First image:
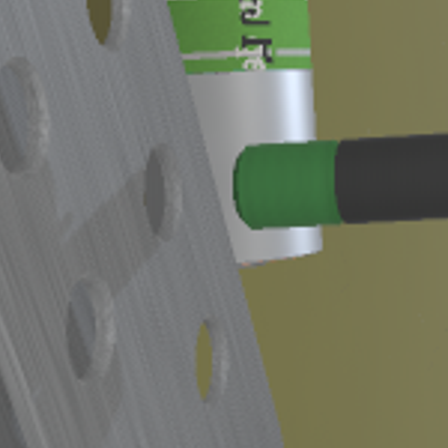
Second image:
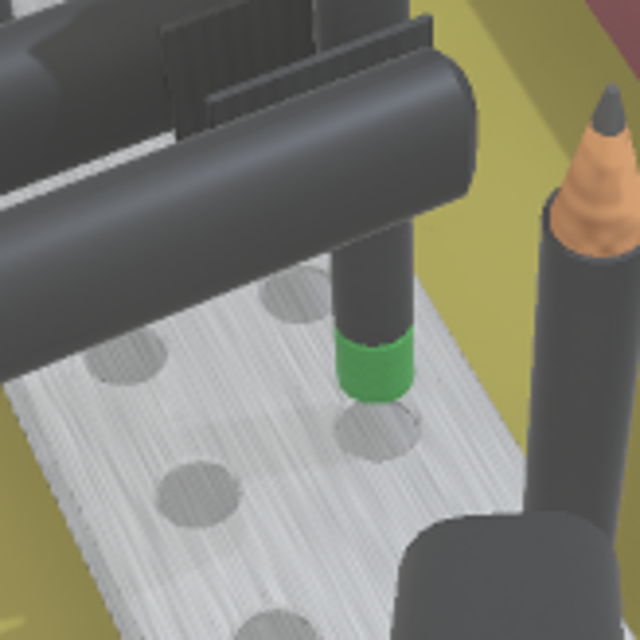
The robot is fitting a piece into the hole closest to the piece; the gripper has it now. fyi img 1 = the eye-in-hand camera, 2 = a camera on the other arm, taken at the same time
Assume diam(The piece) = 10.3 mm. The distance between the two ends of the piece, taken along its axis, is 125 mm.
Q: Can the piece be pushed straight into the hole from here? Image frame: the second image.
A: Yes. It's lined up and straight, so guide it straight in.
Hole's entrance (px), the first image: (164, 192)
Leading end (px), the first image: (243, 187)
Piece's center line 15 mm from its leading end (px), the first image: (365, 180)
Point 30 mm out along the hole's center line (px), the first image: (407, 178)
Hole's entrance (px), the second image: (377, 425)
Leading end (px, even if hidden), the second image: (375, 378)
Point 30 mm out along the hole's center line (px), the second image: (371, 273)
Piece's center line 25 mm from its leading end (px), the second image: (370, 246)
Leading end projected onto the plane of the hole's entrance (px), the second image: (377, 425)
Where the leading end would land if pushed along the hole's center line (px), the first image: (164, 192)
